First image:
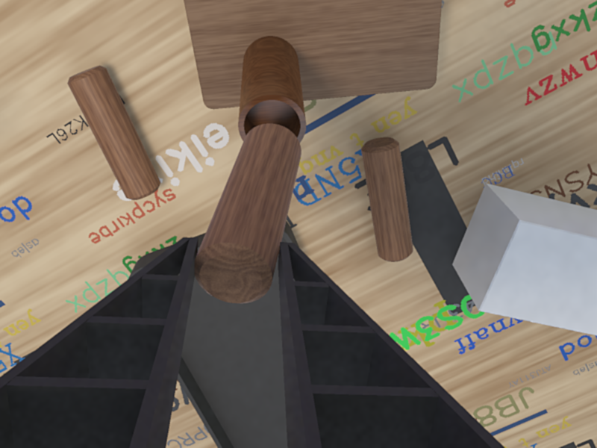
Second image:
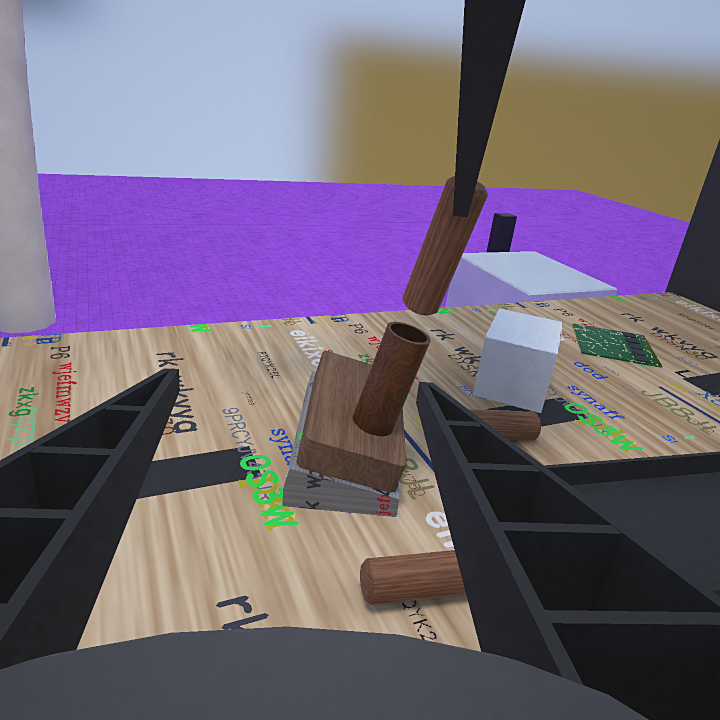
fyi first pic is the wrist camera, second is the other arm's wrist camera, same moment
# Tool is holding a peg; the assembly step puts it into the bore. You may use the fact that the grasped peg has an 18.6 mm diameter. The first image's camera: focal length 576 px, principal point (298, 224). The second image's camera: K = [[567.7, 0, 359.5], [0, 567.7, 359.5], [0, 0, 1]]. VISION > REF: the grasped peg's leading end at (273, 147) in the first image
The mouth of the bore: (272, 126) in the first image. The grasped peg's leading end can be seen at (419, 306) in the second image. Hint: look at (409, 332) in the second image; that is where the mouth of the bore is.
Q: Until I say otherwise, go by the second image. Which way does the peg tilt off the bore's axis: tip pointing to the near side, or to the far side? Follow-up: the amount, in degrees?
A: far side, 9 degrees
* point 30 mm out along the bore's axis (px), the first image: (273, 174)
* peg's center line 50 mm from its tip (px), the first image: (242, 244)
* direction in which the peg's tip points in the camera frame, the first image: [0.12, -0.59, 0.80]
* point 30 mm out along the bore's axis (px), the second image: (431, 277)
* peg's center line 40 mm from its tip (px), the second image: (449, 232)
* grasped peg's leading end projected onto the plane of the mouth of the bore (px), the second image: (408, 332)
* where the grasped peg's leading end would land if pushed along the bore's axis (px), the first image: (272, 126)
